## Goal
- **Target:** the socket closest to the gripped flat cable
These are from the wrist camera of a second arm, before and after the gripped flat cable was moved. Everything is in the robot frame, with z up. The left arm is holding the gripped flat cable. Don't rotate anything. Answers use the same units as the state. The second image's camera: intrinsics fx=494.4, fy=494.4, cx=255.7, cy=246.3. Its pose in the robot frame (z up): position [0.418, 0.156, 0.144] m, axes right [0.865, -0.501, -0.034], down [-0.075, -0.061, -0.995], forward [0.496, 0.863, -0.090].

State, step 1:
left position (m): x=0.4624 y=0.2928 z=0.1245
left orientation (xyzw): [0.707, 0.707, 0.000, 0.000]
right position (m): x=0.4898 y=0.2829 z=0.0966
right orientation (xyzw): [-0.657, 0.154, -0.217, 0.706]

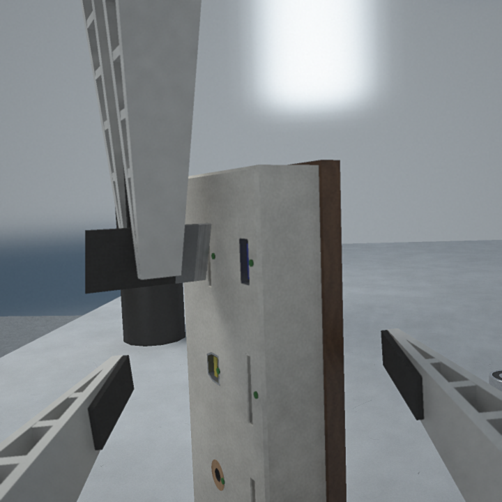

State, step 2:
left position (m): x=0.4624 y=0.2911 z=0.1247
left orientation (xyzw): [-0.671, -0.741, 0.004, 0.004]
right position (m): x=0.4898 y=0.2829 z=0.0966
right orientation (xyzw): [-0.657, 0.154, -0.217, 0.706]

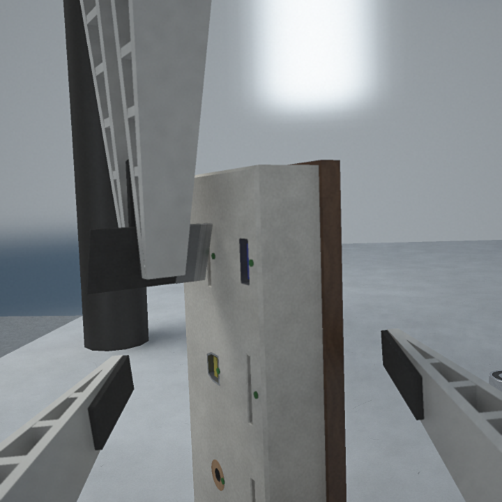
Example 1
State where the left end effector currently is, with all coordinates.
x=0.4624 y=0.2911 z=0.1247

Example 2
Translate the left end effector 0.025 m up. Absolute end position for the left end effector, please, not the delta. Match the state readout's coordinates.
x=0.4624 y=0.2911 z=0.1497
